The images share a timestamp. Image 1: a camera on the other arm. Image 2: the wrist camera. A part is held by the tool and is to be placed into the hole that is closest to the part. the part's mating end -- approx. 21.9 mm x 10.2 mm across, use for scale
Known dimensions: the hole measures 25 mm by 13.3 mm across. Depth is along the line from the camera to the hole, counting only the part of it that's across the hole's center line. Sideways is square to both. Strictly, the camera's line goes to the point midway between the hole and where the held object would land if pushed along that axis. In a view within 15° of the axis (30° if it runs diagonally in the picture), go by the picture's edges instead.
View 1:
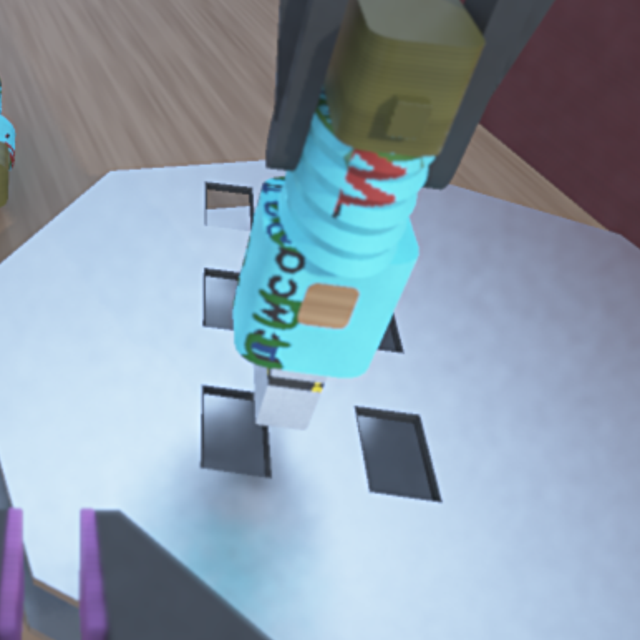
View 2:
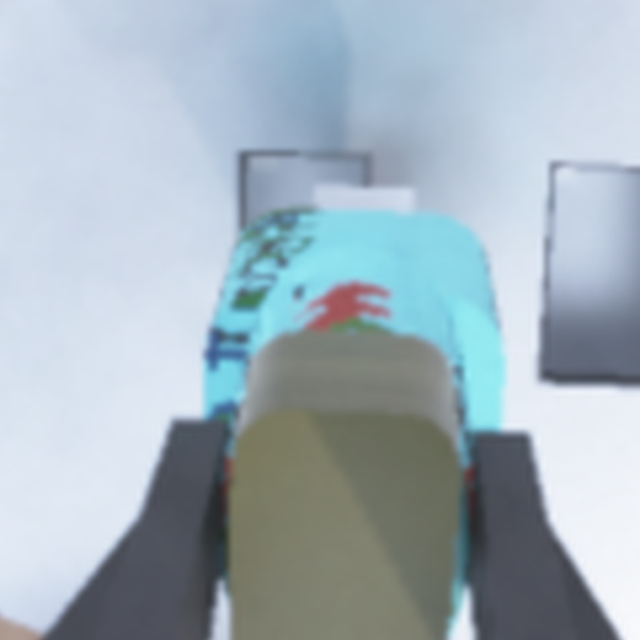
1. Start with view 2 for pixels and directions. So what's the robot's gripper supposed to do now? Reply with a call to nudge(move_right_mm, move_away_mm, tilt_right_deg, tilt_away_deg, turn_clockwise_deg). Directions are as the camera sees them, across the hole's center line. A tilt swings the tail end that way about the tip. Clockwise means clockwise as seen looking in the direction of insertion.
nudge(-6.6, 2.2, 0, 0, 0)
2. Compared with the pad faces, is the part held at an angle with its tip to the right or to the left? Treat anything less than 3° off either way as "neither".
neither
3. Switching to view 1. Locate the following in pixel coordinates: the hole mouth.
(234, 428)
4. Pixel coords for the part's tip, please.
(277, 393)
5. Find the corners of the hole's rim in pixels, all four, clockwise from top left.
(204, 387), (263, 395), (268, 475), (203, 465)
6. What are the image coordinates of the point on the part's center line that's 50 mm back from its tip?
(351, 172)
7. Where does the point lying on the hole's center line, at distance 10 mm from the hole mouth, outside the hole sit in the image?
(245, 394)
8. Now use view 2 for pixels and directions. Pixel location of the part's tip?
(361, 283)
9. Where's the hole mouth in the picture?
(302, 266)
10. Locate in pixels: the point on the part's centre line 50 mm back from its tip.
(349, 477)
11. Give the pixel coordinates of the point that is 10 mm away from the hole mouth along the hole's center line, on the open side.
(298, 295)
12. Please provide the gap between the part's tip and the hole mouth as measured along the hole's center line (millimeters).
10.3 mm
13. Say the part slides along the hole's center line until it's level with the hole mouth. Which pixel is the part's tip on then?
(362, 254)
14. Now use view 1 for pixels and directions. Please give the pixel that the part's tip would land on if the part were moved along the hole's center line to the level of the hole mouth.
(265, 427)
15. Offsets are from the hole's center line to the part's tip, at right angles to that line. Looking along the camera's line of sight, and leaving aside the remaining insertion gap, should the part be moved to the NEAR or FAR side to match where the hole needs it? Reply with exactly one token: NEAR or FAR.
NEAR
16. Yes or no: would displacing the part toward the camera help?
Yes
